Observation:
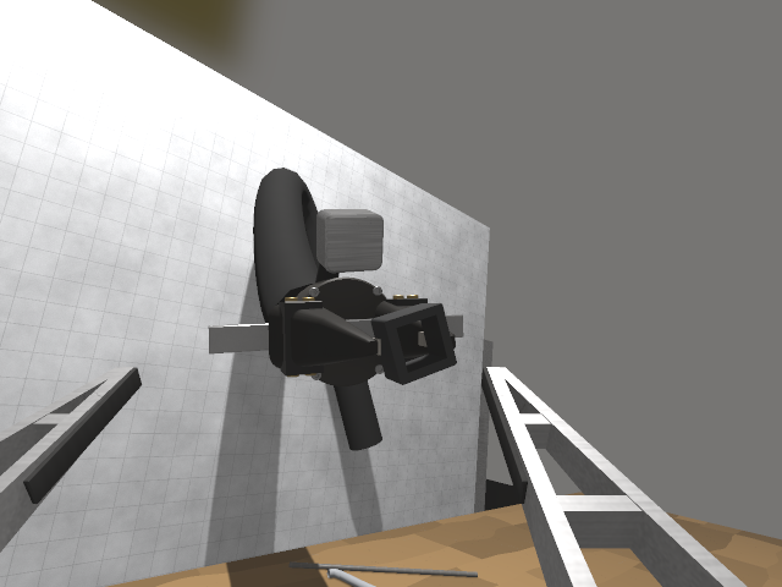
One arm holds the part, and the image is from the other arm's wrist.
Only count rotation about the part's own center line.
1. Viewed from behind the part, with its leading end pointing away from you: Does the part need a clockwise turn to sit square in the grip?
no

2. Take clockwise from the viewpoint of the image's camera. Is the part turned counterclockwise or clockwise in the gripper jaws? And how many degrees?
counterclockwise, 14 degrees

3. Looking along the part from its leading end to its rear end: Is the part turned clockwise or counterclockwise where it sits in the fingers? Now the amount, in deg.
counterclockwise, 14 degrees

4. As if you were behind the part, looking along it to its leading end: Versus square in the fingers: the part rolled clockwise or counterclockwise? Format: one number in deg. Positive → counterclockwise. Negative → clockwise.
-14
